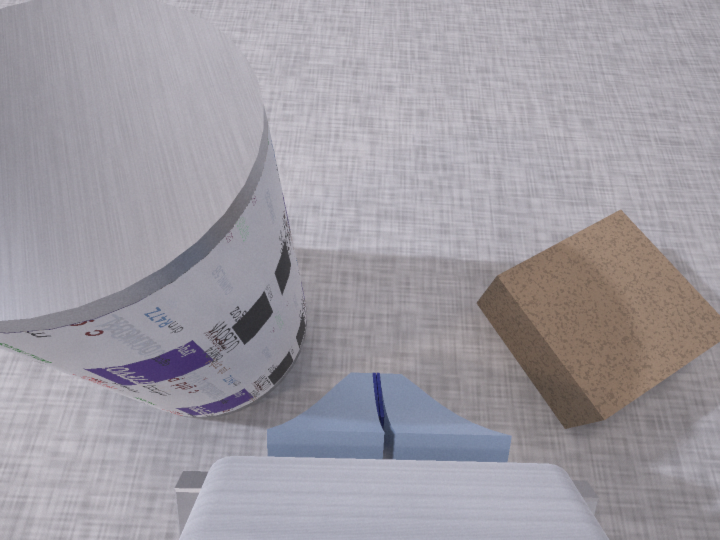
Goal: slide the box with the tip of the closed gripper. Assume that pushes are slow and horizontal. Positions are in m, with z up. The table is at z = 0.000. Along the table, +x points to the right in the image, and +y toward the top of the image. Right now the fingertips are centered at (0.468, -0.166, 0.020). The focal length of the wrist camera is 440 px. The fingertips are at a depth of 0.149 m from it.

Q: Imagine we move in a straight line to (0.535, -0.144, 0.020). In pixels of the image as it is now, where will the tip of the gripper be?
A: (554, 326)

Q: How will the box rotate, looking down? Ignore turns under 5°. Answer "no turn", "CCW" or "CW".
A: no turn

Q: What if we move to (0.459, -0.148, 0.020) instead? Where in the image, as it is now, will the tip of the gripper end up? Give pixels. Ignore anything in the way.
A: (348, 336)

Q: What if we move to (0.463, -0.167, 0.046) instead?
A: (363, 373)
